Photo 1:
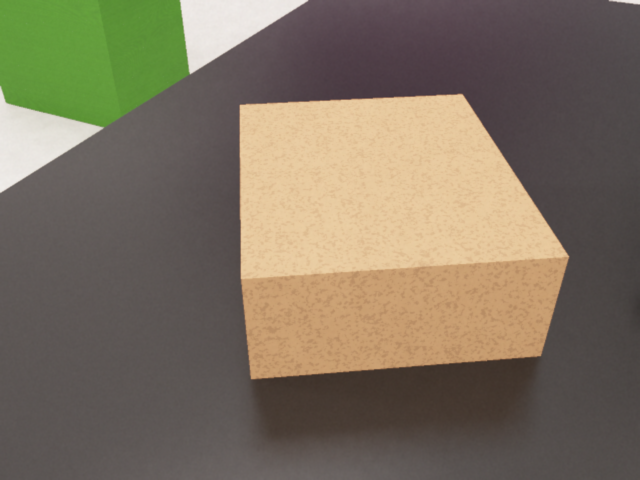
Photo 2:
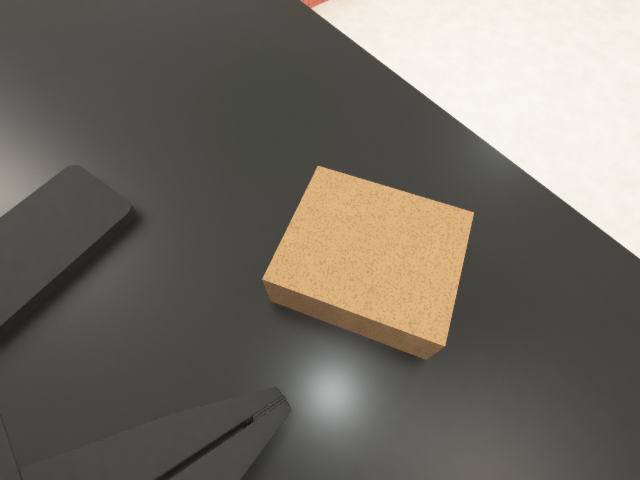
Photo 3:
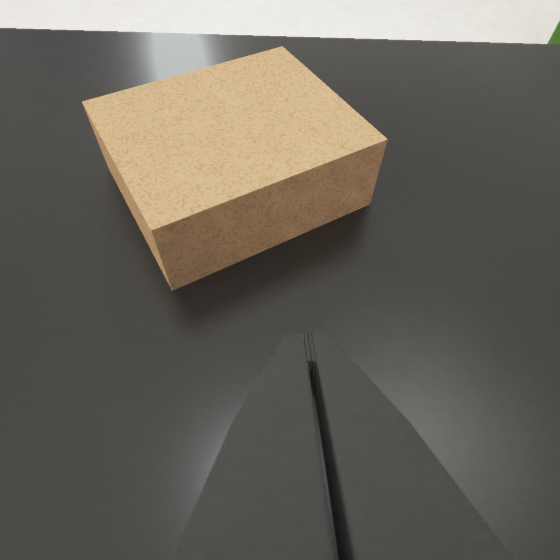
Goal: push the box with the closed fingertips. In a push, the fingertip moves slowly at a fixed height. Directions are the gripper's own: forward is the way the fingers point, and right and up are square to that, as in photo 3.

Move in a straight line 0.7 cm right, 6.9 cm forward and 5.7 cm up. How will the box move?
It slides, and turns counterclockwise by about 20° (seen from above).
